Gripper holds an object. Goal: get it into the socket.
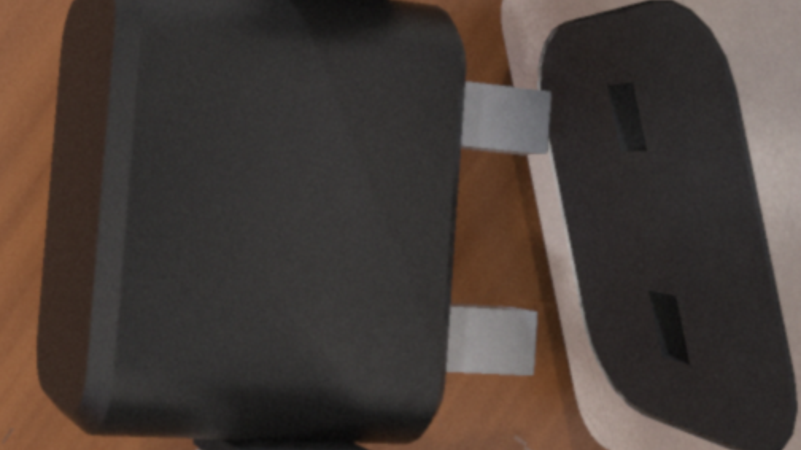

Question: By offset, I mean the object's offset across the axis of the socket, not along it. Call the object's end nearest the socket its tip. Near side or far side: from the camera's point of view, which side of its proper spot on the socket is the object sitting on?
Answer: Near side

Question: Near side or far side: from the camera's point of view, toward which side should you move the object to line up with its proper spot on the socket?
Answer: Far side

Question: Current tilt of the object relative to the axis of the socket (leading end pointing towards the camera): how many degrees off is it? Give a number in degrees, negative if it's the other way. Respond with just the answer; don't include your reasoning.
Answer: -14

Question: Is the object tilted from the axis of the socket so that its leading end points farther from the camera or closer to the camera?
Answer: farther

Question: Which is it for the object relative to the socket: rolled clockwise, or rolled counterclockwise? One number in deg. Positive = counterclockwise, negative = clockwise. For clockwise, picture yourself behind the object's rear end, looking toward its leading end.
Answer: 0

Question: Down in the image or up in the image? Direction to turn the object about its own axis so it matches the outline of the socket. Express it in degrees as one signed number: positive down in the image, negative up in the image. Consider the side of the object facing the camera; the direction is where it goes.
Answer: 0

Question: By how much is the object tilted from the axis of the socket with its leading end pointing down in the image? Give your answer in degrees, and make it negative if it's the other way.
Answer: 14

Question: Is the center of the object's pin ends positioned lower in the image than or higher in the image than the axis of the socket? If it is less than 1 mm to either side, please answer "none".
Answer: higher

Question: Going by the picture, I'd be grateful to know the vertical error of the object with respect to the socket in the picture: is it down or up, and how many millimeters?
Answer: Up, 1.4 mm

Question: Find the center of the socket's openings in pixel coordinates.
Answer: [647, 222]

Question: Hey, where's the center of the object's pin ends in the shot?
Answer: [532, 232]

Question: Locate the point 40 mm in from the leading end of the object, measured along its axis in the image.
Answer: [160, 201]

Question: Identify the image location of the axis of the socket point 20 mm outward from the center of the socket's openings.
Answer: [461, 260]

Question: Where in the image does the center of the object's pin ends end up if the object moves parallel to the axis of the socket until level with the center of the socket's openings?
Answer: [652, 207]

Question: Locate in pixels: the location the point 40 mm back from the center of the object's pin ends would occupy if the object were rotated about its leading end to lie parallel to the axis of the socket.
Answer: [148, 310]

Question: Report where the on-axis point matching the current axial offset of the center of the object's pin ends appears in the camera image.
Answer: [529, 246]
